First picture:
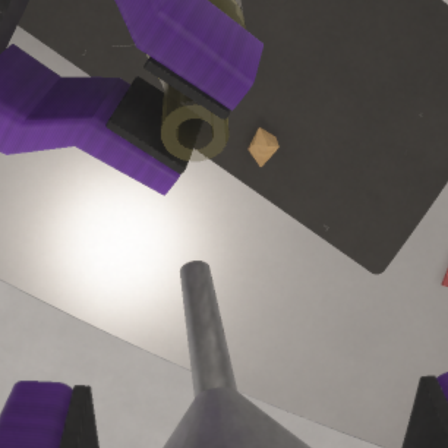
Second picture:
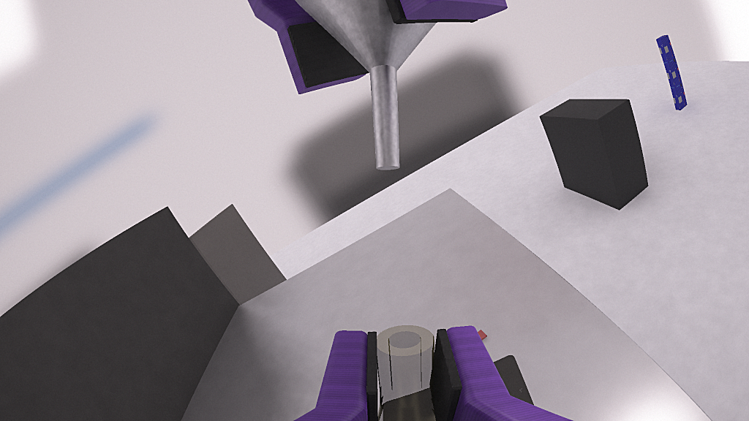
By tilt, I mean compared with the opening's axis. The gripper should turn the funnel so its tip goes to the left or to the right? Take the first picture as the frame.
So the tip goes to the right.

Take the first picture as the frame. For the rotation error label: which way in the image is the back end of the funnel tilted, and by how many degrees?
Right, 7.6°

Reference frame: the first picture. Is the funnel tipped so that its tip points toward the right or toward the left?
Its tip points toward the left.

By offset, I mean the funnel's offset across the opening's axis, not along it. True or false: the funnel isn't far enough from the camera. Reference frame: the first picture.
True

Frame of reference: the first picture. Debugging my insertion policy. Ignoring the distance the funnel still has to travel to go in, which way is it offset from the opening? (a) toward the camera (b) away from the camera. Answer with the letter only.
a

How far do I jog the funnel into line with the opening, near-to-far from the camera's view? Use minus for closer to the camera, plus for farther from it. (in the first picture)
+1.6 mm

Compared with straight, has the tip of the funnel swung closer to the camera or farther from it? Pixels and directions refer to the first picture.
closer

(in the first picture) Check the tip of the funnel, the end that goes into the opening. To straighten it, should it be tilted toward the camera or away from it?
Away from it
